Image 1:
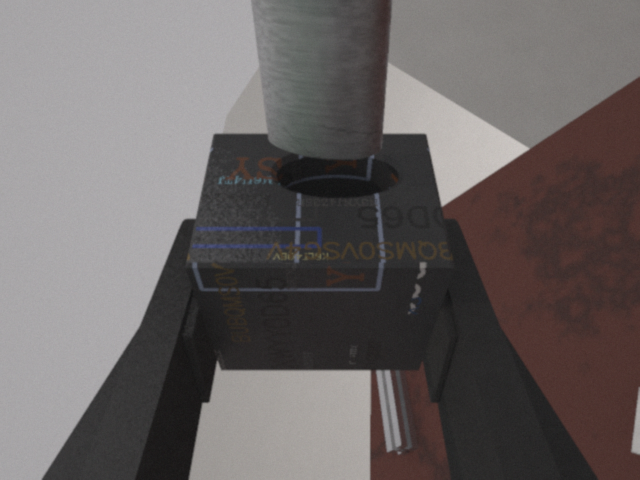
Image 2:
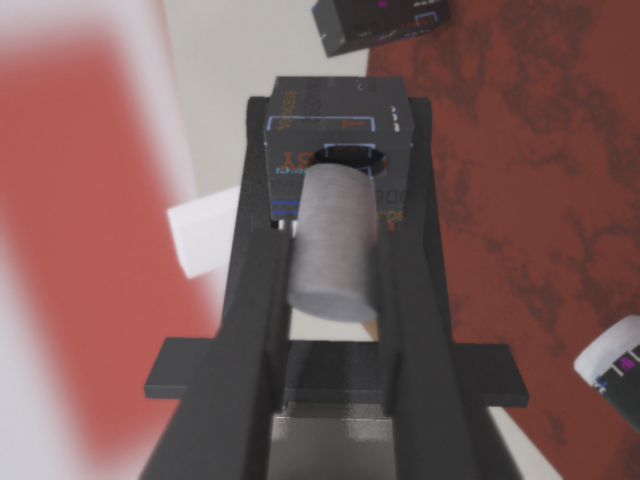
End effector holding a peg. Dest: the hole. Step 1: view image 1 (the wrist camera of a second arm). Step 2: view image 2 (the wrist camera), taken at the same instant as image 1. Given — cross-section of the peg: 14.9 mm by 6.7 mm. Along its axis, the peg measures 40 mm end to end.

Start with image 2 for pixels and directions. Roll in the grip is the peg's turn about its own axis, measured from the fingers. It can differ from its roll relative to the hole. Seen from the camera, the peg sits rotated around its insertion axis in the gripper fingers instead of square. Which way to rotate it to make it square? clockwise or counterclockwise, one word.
counterclockwise
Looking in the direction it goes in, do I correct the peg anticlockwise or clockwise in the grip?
anticlockwise
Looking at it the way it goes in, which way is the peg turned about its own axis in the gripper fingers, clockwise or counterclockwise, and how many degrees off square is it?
13° clockwise
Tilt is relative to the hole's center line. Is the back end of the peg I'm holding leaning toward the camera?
Yes.
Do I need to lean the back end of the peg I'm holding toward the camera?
No.
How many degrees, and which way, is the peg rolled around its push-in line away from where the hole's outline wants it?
13° clockwise.
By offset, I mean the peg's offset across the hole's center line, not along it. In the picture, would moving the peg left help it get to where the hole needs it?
No
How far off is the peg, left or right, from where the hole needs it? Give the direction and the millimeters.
1.9 mm left
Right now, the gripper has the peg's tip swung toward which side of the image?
Right
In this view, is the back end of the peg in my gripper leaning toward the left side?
Yes
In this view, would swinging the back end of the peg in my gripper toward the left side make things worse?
Yes
